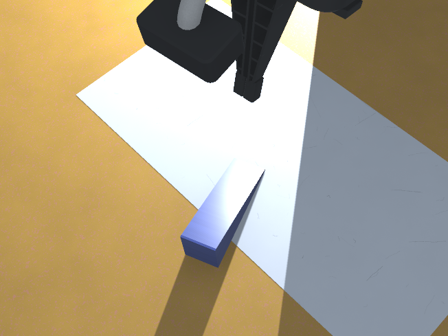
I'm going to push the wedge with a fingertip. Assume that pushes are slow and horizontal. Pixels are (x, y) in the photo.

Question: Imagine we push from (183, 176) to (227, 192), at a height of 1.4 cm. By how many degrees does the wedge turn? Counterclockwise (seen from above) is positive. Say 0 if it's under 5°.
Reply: -24
